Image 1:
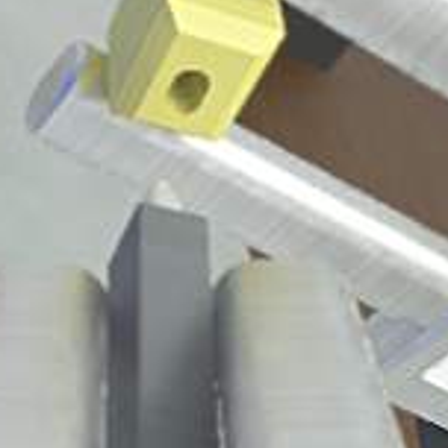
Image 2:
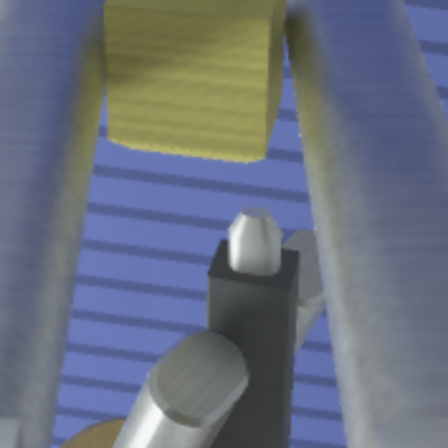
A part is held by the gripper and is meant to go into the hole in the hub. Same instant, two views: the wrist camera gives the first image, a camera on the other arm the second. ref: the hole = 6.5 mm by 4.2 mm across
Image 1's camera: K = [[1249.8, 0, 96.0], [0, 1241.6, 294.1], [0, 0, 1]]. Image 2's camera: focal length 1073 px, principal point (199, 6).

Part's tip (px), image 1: (155, 192)
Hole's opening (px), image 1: (186, 93)
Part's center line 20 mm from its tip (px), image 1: (158, 335)
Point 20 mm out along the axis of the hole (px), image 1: (198, 222)
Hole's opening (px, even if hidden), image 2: (208, 132)
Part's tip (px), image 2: (256, 212)
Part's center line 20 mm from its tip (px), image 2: (251, 343)
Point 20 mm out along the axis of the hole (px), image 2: (206, 277)
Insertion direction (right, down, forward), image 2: [0.01, -0.91, -0.41]
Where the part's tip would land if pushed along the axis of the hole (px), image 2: (259, 129)
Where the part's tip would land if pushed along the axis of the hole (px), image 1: (151, 124)

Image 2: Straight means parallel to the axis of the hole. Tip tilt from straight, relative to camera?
2° toward the camera.

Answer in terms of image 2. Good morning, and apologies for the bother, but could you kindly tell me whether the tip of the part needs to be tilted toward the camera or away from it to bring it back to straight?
Away

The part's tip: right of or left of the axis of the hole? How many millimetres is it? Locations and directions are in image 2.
Right, 5.6 mm

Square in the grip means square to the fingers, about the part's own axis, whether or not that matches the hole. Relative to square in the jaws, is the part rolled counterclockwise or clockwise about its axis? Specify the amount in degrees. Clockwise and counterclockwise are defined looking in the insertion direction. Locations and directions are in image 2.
Clockwise, 21 degrees

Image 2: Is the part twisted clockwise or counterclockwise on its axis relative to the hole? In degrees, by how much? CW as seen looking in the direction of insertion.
Counterclockwise, 3 degrees

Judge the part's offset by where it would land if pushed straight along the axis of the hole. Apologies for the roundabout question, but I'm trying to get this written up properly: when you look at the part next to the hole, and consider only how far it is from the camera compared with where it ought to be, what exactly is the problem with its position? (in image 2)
It's too far from the camera

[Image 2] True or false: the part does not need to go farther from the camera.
True
